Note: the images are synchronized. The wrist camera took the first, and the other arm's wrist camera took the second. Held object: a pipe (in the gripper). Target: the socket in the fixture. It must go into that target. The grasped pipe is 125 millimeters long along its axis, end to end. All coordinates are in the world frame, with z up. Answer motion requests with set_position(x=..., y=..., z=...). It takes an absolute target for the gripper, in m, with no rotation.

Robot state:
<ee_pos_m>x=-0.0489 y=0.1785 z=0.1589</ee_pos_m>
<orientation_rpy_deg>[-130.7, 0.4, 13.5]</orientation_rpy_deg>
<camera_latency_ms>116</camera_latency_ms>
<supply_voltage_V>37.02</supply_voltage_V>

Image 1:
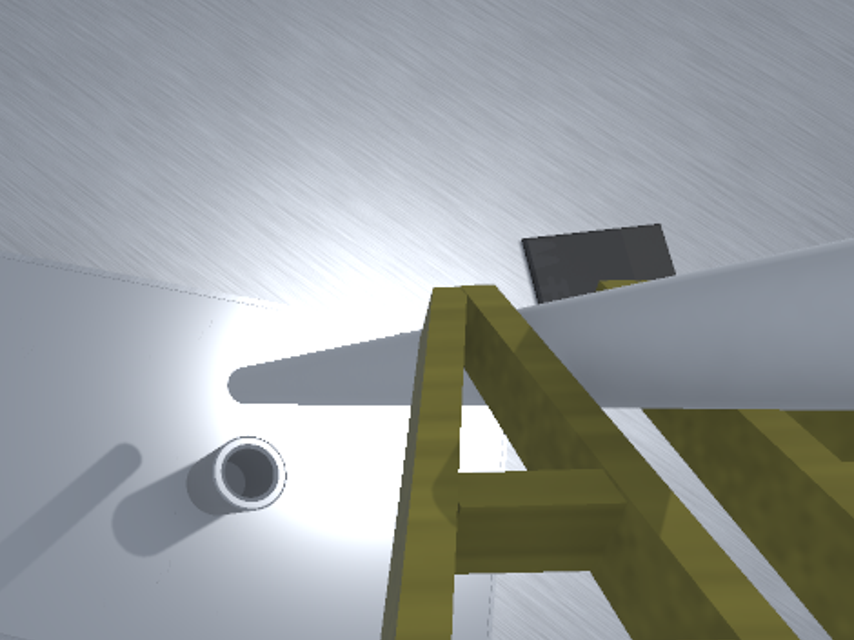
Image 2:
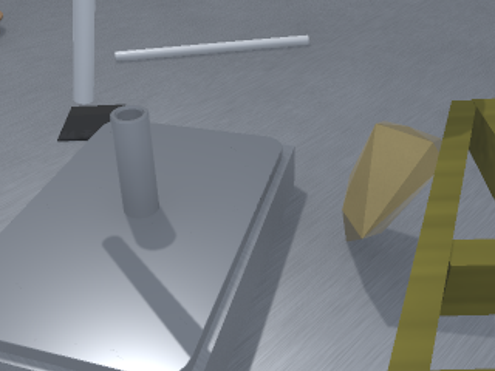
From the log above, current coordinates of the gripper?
x=-0.0489 y=0.1785 z=0.1589

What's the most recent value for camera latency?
116 ms

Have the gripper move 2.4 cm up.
set_position(x=-0.0489, y=0.1785, z=0.1829)
